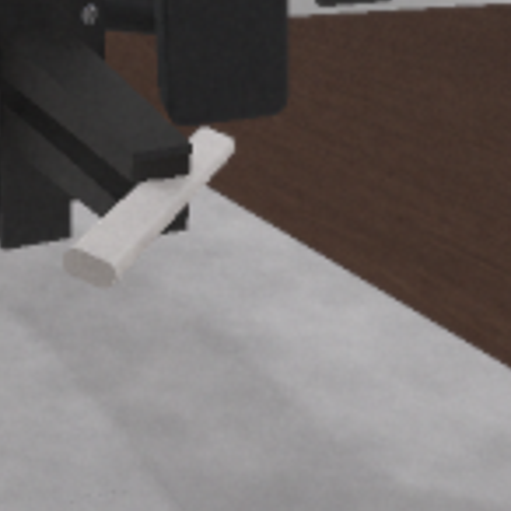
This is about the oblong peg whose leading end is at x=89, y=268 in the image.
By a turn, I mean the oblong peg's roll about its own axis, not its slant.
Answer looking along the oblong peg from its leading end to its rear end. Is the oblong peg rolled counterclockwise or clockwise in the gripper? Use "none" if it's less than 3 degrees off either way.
Clockwise
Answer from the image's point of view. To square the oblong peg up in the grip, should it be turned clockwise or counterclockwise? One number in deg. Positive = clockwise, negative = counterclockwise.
-16
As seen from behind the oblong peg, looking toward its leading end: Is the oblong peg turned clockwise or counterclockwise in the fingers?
Counterclockwise
